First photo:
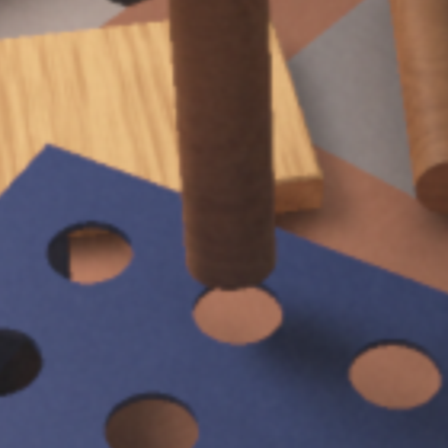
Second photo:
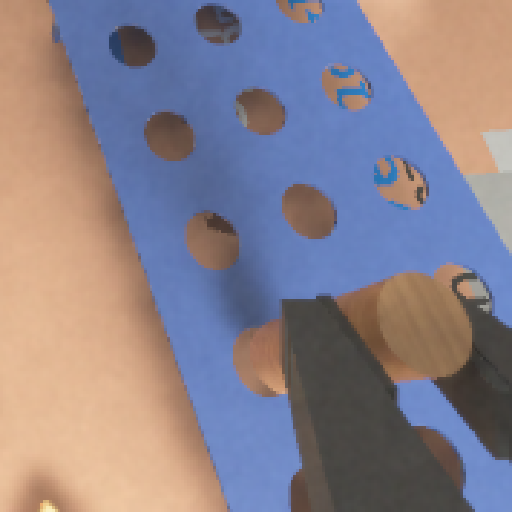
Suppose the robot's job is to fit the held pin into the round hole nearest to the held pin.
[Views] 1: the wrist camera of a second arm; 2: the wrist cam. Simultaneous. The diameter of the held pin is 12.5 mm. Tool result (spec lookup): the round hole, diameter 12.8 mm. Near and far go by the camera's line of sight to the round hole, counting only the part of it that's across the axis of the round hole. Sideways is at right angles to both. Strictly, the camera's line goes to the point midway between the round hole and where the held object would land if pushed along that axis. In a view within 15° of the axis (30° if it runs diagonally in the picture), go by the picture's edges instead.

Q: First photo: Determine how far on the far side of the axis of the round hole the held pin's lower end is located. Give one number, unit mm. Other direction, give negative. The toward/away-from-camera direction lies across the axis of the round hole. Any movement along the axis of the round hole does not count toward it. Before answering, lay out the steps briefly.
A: The first photo: leading end at (231,260), round hole at (238,310)
The second photo: leading end at (281,357), round hole at (262,361)
Let g be the gap along the axis, d the offset away from the first photo's camera, and s the offset to the right in the first photo
s ≈ -1.1 mm
In the first photo it looks 6.8 mm out along the axis: 0.68 g + 0.73 d = 6.8
In the second photo it looks 3.7 mm out along the axis: 0.31 g - 0.9 d - 0.3 s = 3.7
Solving: g = 10.2 mm, d = -0.2 mm
Final answer: -0.2
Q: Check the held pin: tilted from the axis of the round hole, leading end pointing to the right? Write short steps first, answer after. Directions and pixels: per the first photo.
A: Leading end at (231,260)
30 mm back along its center line: (222,82)
If it were straight, that would be at (233,92)
The difference has a component of 10.4 px to the left
At about 7.93 px/mm, that's 10.4 / 7.93 = 1.3 mm
Its rear end leans asin(1.3 / 30) = 2° that way, so its leading end points to the right
Final answer: Yes
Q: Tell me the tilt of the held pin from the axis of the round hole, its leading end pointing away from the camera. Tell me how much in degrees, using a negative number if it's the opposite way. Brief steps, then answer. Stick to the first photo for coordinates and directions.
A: If it were straight, the held pin would be seen about 45° from end-on
It's seen about 49° from end-on
Its rear end leans 49 - 45 = 4° further from the camera, so its leading end points nearer to the camera
Final answer: -4
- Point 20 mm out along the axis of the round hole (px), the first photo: (239,208)
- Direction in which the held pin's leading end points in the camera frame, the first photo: [0.07, 0.73, 0.68]
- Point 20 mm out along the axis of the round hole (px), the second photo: (290,345)
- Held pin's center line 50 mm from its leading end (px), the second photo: (373,335)
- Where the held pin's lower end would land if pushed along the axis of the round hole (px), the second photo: (267,364)
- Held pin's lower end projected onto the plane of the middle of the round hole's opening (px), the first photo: (230,311)
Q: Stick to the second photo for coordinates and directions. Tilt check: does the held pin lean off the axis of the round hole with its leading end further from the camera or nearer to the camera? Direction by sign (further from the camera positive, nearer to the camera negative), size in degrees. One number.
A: 3
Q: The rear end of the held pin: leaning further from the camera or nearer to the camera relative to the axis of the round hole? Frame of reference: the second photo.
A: Nearer
